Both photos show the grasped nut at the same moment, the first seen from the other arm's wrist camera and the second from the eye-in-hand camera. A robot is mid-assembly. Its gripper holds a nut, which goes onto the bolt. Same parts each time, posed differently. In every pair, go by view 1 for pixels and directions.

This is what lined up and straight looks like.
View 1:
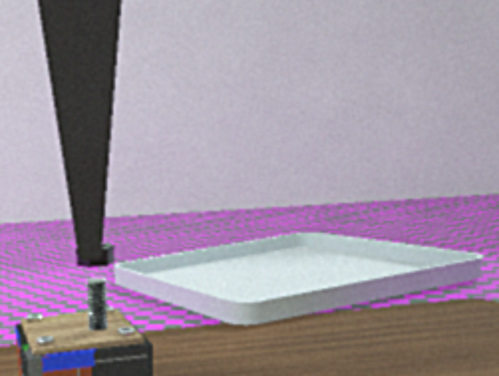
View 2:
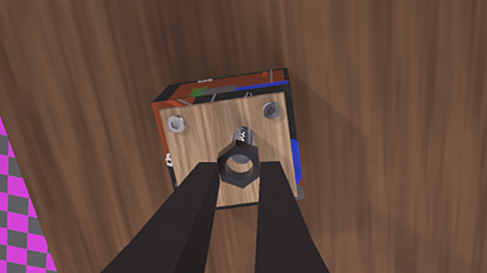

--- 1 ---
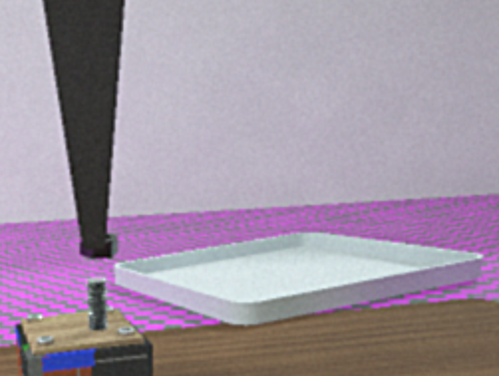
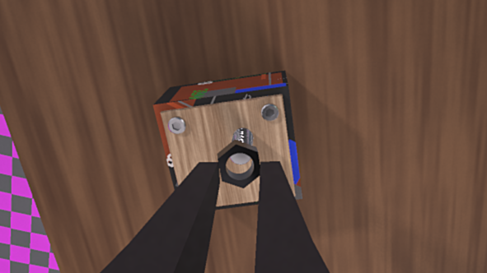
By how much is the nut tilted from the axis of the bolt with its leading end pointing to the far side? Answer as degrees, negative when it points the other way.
6

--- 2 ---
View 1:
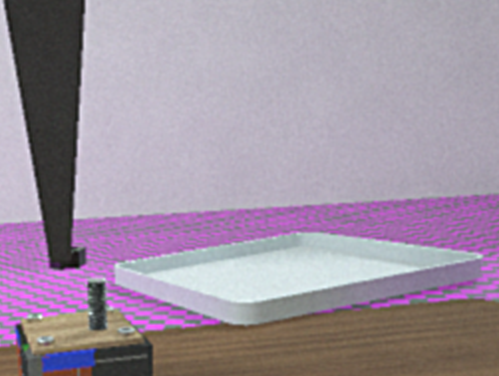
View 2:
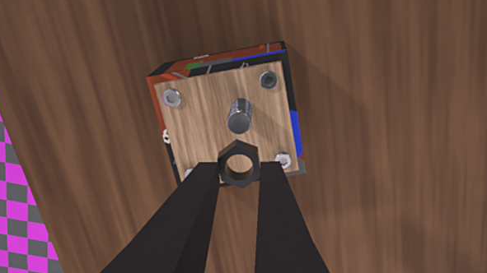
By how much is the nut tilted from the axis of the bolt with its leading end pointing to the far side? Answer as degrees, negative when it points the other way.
0

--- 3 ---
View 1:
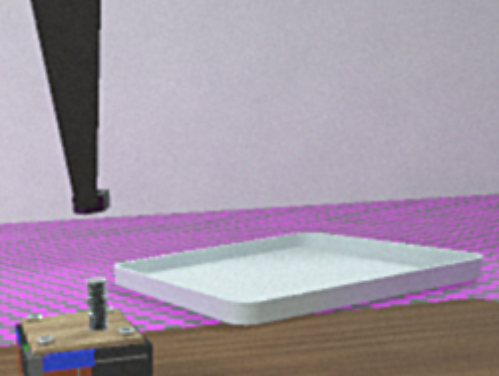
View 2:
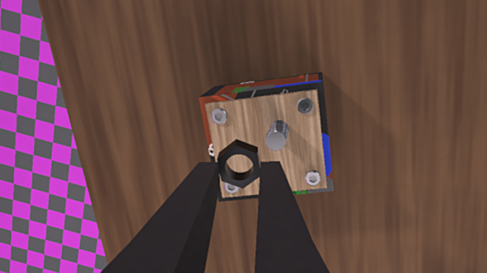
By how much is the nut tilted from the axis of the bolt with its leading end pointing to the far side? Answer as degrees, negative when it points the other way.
6
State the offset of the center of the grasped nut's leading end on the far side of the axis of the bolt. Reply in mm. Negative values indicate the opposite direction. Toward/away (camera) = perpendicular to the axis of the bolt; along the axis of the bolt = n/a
9.6

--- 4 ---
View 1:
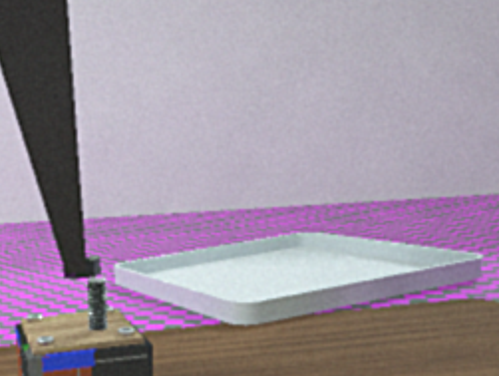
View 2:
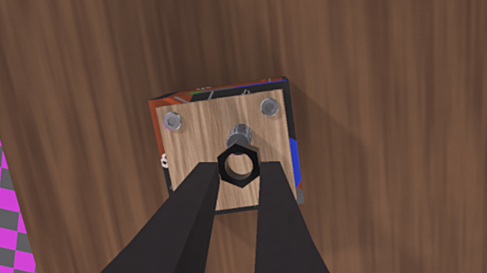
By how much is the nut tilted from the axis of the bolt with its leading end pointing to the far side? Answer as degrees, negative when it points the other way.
-4
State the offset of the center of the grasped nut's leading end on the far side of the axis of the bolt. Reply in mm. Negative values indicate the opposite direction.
-1.4
